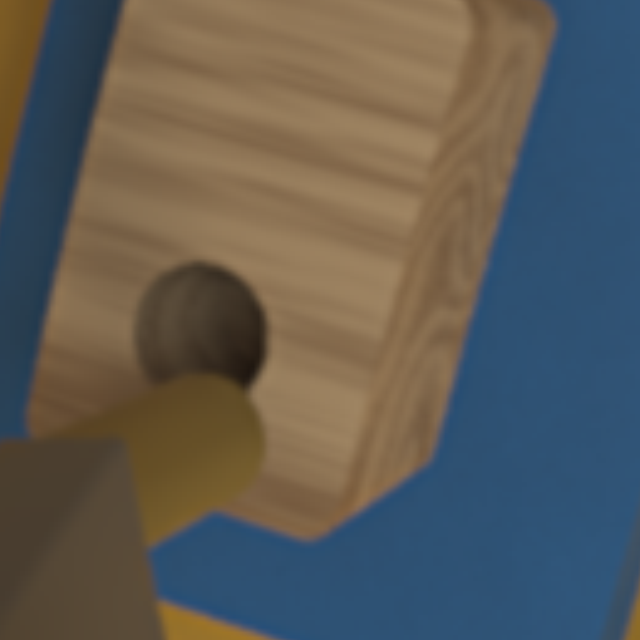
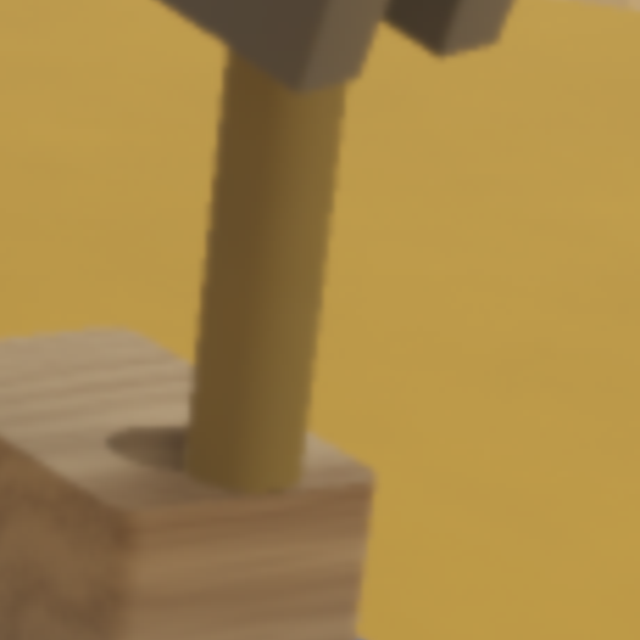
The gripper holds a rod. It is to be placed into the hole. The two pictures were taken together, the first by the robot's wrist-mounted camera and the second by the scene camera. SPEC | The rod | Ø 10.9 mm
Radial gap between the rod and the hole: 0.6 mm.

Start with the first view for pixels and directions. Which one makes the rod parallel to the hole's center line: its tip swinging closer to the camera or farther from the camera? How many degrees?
Farther, 1 degree
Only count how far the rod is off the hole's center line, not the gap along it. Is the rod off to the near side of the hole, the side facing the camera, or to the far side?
far
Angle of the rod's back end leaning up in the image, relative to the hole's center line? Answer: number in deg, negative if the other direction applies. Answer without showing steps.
0
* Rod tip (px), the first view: (204, 439)
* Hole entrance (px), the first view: (200, 336)
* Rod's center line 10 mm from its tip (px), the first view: (155, 463)
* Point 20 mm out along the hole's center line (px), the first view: (100, 374)
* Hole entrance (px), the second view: (171, 447)
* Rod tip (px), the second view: (242, 470)
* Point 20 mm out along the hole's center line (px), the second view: (194, 235)
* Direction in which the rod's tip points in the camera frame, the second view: [-0.06, 0.87, 0.49]
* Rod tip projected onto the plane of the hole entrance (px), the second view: (242, 473)
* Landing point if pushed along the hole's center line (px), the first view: (206, 438)
